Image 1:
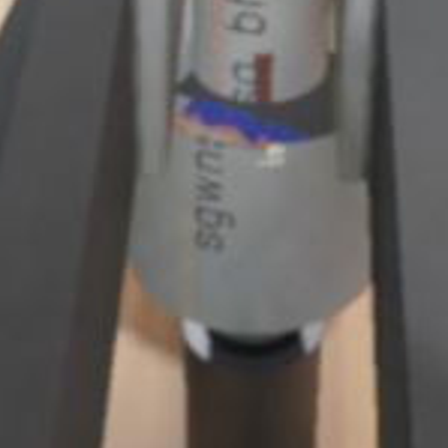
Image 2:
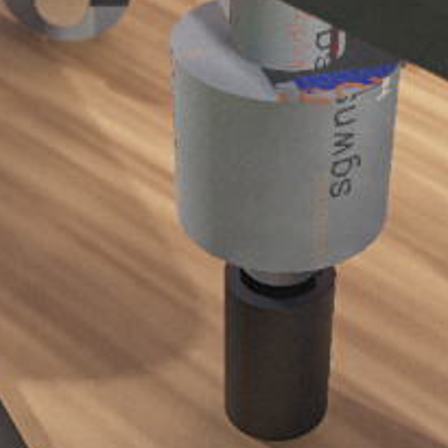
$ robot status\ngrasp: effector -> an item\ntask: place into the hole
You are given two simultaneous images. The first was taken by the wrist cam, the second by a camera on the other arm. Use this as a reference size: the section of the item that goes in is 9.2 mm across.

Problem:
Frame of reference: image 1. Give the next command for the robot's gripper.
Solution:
It's lined up and straight, so slide it straight in.
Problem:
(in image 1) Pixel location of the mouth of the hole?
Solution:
[253, 322]
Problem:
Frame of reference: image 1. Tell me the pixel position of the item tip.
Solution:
[254, 309]
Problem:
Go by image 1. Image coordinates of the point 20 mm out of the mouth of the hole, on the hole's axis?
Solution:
[257, 156]
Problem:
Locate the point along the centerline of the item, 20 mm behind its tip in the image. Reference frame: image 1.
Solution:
[258, 141]
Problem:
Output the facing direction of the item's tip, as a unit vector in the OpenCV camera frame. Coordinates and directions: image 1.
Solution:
[-0.06, 0.84, 0.53]
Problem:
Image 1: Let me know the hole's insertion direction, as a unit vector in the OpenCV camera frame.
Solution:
[-0.06, 0.84, 0.53]
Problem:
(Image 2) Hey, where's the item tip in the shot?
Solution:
[280, 261]
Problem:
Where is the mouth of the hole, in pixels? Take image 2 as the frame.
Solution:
[280, 272]
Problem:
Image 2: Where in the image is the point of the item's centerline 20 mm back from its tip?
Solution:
[285, 114]
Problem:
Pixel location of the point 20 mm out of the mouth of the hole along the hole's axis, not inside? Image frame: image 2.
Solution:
[284, 127]
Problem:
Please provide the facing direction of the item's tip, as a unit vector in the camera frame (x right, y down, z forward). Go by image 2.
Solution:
[-0.08, 0.80, 0.60]
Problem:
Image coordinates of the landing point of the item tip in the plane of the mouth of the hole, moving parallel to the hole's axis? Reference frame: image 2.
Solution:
[280, 272]
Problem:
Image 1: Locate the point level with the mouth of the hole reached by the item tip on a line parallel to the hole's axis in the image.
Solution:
[253, 322]
